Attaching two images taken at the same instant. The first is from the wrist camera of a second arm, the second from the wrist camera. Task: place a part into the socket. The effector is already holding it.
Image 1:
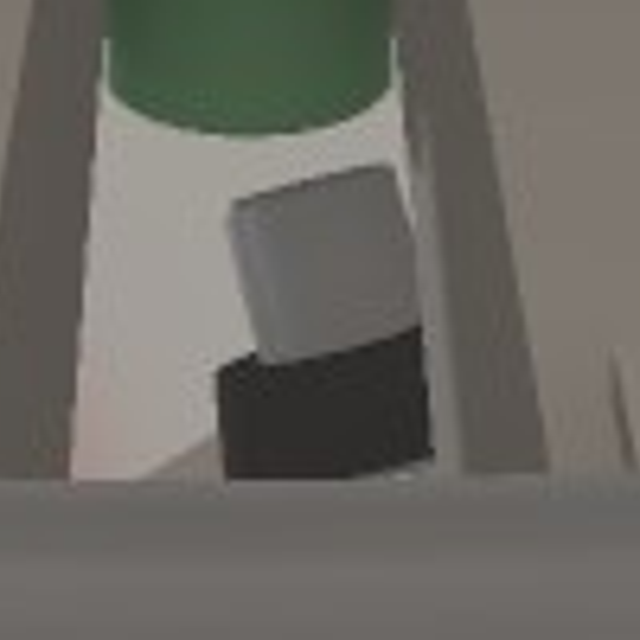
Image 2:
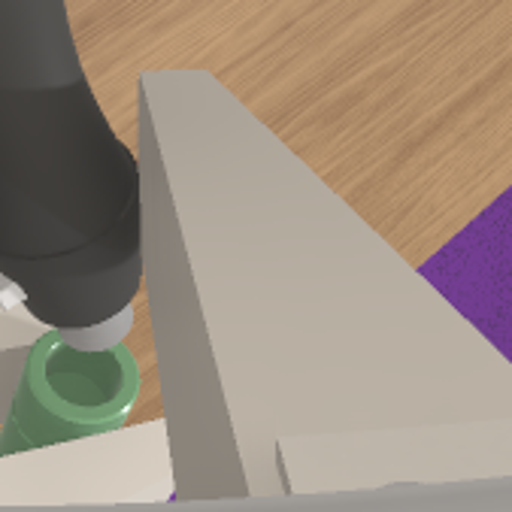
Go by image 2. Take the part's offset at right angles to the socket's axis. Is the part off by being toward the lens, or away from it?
Away from the lens, 2.8 mm.
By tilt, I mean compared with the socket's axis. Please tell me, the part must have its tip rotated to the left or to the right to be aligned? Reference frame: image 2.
To the left.
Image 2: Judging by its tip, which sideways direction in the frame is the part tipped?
Right
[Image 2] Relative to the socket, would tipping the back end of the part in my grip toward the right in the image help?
Yes
